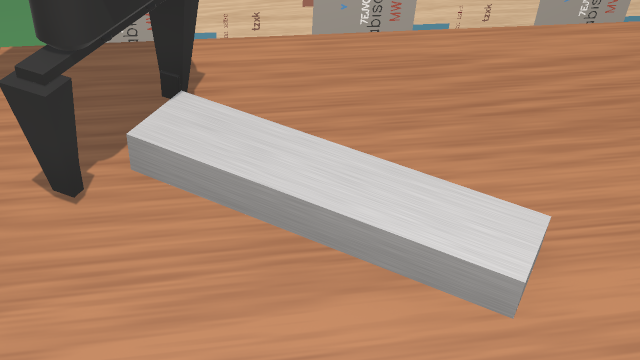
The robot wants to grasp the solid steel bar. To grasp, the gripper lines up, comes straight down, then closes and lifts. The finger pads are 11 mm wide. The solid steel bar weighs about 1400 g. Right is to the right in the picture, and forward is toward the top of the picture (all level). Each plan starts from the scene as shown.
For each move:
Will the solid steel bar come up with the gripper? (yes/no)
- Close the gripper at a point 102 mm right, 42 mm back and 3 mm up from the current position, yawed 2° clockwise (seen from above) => yes
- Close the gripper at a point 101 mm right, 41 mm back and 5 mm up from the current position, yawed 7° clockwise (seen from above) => yes
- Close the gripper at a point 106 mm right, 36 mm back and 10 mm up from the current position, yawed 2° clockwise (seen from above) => yes
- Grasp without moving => no
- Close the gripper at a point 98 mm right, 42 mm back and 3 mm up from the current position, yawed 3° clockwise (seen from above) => yes
